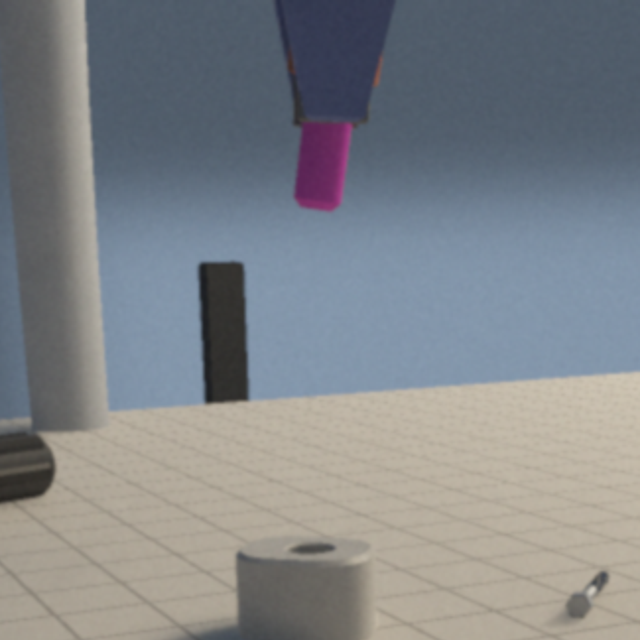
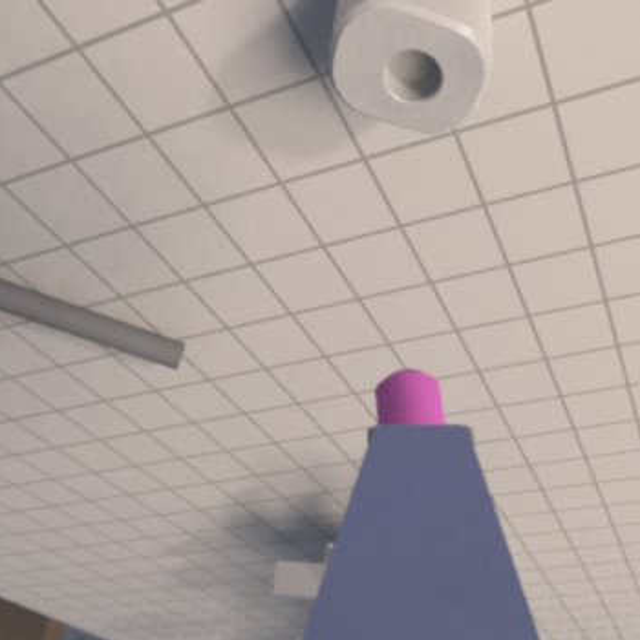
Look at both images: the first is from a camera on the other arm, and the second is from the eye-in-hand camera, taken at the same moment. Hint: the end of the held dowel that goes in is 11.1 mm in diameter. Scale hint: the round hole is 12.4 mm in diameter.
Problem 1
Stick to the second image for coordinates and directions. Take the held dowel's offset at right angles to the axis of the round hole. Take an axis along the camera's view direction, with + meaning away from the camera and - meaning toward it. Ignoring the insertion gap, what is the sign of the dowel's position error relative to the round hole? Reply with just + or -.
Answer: +
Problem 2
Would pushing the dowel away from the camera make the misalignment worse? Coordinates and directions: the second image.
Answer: Yes
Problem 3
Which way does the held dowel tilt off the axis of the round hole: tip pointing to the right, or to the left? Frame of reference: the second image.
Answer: Left
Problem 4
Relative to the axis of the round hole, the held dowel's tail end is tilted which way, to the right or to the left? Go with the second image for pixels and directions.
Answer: Right
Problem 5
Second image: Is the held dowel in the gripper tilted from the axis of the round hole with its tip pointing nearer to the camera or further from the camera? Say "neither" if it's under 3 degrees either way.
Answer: neither
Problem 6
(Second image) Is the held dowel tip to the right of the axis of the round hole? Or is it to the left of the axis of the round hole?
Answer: Right
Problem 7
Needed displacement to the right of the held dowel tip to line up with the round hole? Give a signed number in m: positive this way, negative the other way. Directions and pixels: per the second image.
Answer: -0.0031
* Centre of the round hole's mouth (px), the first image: (309, 548)
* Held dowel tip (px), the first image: (316, 209)
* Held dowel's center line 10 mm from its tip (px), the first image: (322, 162)
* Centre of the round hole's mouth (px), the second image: (412, 77)
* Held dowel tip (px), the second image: (406, 380)
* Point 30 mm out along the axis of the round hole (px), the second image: (405, 171)
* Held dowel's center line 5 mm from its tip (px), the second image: (409, 405)
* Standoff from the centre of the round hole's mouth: 0.0796 m
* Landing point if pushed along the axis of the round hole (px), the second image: (426, 87)
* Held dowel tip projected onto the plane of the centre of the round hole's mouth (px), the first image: (322, 549)
